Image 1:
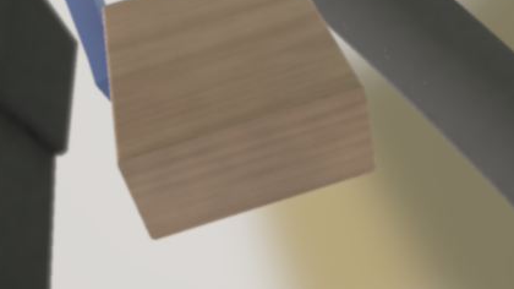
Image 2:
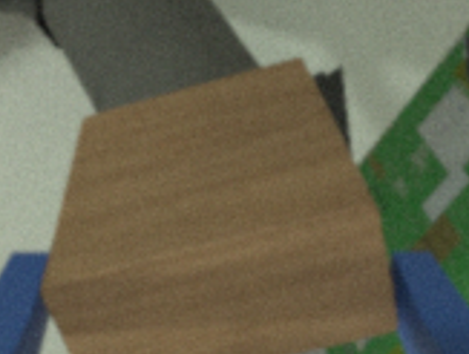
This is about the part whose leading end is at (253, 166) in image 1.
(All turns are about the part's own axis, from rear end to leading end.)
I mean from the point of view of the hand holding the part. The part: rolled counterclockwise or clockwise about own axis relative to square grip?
counterclockwise
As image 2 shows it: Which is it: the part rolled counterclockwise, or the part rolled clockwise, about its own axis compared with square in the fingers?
counterclockwise
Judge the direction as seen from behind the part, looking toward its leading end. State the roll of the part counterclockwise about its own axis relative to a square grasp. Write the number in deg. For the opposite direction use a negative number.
+16
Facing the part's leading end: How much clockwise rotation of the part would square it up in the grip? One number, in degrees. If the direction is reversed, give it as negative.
-16
